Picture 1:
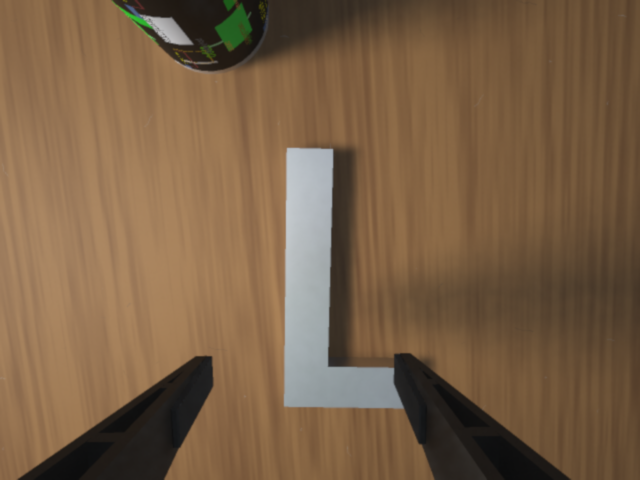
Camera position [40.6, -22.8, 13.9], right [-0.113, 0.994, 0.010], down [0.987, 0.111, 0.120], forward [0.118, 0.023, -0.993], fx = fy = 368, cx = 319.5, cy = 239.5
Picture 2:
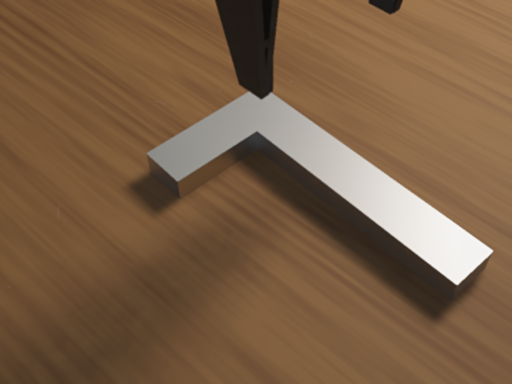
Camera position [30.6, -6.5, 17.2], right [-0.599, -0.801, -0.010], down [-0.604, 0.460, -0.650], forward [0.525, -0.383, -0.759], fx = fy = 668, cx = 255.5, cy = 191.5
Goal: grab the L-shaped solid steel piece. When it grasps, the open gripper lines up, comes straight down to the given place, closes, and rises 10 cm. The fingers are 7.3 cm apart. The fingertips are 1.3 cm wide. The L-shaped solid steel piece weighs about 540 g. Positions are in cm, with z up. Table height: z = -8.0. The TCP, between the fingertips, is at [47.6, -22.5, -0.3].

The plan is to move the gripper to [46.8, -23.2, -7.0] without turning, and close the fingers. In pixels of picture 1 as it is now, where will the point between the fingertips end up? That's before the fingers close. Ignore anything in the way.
[296, 302]

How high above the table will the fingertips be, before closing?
1.0 cm

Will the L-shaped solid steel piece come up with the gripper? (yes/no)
yes
